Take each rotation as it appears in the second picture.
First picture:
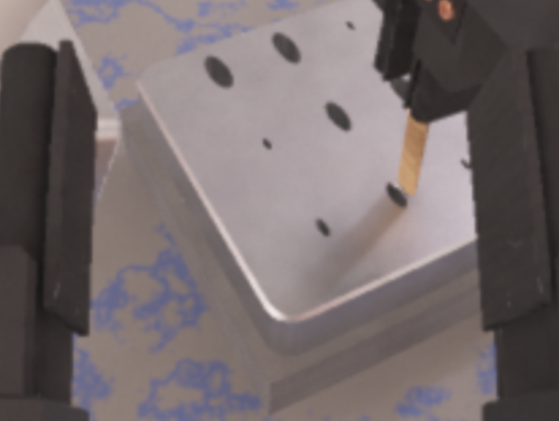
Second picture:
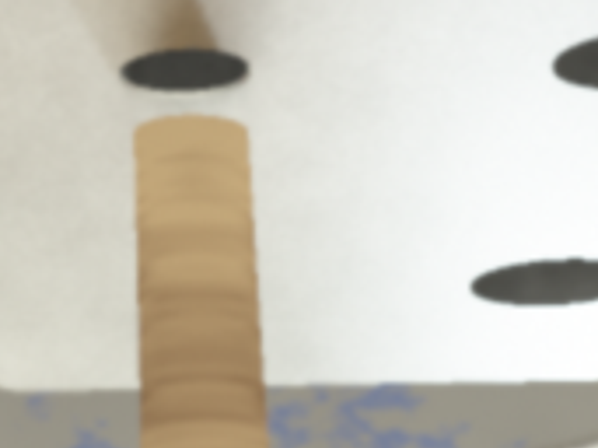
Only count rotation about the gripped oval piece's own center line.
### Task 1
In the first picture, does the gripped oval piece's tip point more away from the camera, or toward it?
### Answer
away
